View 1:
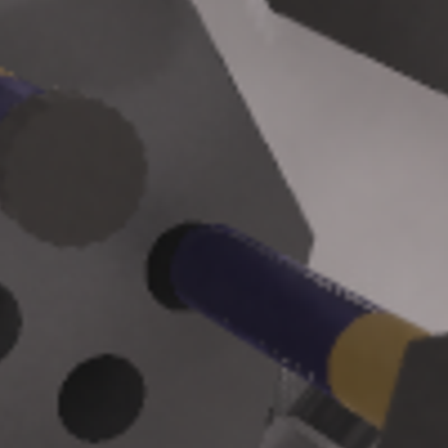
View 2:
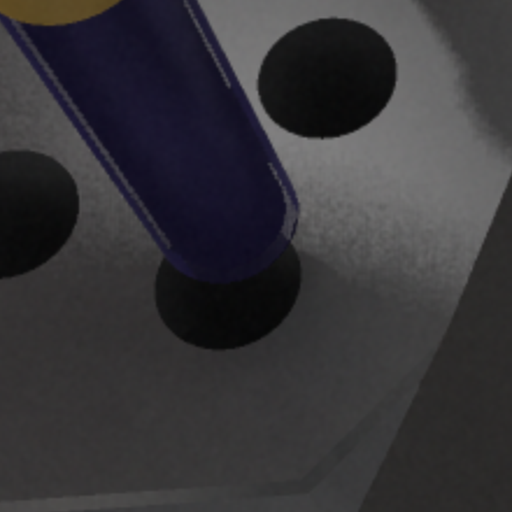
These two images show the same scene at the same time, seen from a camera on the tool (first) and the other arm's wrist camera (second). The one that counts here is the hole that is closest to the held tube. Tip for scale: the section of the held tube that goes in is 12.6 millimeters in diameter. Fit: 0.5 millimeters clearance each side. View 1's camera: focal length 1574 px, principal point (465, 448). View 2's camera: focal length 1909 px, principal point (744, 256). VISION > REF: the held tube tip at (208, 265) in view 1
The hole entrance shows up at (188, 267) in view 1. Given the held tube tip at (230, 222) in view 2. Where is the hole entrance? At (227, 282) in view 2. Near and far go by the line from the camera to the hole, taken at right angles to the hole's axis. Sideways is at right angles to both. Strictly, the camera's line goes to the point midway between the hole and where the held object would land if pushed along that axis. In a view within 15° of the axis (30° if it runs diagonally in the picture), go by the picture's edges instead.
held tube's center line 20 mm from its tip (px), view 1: (277, 306)
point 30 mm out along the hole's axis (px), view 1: (290, 327)
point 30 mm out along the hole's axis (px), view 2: (128, 125)
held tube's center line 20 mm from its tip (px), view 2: (164, 113)
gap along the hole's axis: 9 mm
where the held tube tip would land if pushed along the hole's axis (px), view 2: (254, 262)
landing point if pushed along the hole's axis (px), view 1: (181, 249)
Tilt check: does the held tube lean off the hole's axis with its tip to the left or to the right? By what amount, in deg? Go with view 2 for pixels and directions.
0.2° right
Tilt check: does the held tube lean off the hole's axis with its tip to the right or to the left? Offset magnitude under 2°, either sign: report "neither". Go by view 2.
neither
